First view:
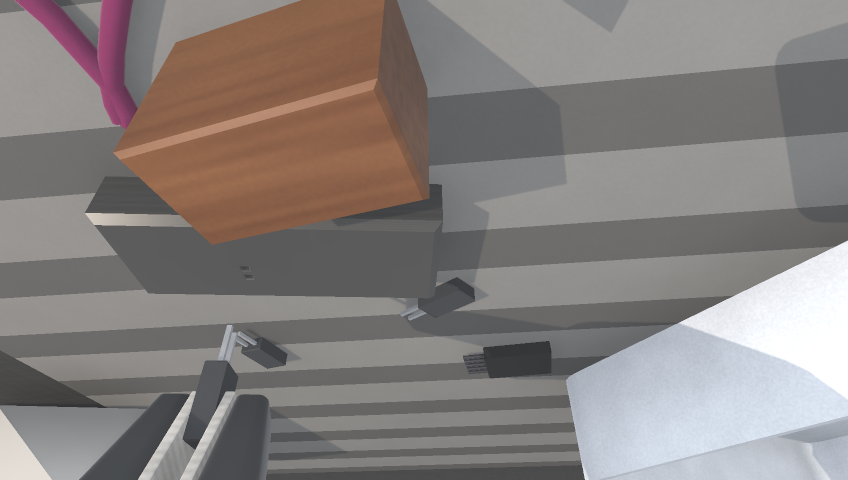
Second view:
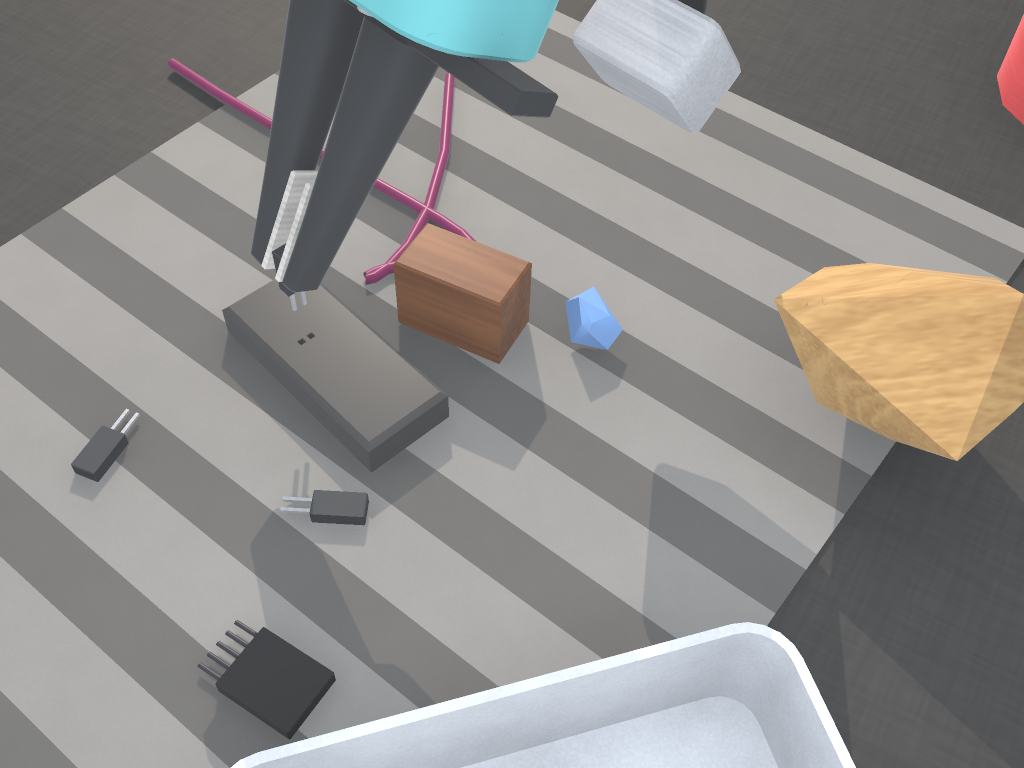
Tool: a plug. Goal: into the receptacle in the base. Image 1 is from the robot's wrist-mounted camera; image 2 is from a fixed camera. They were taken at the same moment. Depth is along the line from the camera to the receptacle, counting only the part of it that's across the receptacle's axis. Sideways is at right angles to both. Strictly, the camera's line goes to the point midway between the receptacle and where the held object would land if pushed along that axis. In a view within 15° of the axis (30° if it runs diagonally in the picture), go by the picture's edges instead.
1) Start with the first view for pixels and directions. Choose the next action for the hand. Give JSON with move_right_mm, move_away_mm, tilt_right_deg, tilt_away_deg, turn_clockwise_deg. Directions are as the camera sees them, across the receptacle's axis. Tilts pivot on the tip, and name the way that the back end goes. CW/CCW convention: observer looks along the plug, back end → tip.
{"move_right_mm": -0.1, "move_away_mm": -0.2, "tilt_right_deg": 0, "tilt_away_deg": 0, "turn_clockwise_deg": 0}
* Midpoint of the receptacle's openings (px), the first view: [247, 273]
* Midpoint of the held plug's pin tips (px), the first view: [232, 329]
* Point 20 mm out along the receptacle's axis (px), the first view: [226, 352]
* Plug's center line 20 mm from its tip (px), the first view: [207, 424]
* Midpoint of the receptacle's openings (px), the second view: [306, 338]
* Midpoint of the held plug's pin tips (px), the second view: [299, 306]
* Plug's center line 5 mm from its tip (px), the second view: [297, 295]
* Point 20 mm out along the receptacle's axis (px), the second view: [297, 294]
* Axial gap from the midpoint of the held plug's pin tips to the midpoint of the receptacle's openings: 14.7 mm
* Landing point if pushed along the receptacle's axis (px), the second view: [305, 338]
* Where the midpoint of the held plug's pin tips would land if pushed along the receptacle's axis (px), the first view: [247, 273]

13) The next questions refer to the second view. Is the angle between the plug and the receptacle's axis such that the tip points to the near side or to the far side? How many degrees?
0 deg
